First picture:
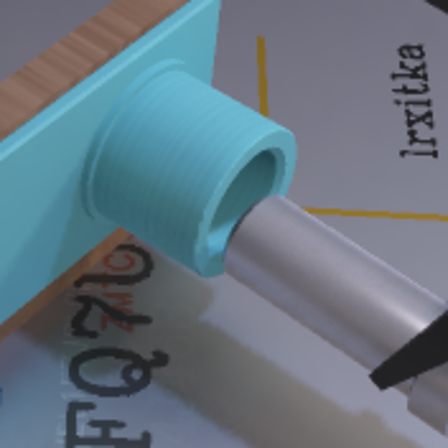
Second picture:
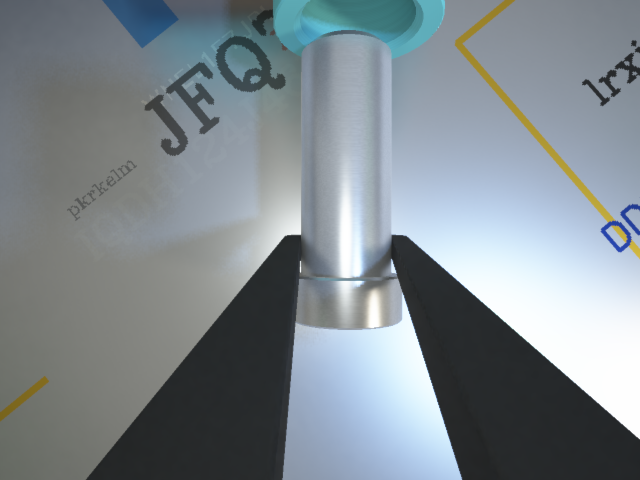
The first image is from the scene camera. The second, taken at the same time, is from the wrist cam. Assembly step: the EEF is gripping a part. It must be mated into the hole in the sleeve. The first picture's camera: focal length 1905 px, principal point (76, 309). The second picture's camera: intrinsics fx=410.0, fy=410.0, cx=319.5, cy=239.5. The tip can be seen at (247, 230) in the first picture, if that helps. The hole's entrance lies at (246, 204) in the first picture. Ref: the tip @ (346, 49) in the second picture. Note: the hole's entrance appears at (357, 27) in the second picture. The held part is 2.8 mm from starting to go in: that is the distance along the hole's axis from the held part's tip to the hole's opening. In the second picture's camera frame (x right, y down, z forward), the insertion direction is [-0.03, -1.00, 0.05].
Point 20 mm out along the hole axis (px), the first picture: (314, 244)
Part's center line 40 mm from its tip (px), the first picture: (381, 319)
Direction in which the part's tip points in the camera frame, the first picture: [-0.74, -0.53, 0.40]
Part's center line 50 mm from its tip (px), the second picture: (345, 244)
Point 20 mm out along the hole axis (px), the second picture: (360, 107)
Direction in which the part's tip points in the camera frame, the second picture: [0.00, -1.00, 0.01]
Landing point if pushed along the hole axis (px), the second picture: (345, 38)
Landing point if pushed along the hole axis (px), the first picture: (238, 225)
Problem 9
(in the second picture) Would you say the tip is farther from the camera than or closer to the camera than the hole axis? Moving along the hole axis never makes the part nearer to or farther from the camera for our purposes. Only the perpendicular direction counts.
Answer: Farther
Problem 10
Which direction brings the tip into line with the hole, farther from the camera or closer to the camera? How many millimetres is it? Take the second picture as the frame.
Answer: Closer, 4.8 mm
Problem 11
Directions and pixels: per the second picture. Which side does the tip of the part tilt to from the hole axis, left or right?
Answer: Right
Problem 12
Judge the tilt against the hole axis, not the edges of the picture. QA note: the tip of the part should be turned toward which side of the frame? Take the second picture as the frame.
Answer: Left
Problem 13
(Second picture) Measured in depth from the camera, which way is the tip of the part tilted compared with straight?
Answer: Toward the camera
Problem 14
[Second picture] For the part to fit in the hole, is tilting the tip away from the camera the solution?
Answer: Yes
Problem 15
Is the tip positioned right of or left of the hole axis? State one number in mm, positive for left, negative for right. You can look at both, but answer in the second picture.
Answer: 3.0
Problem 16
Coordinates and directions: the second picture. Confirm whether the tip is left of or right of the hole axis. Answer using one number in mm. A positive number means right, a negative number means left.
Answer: -3.0
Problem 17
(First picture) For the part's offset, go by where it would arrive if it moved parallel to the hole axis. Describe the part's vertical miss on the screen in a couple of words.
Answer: Too far down
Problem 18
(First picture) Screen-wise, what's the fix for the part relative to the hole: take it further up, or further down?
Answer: Take it further up on the screen.
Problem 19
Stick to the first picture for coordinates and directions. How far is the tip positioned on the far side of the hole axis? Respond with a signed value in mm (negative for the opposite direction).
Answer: 2.1
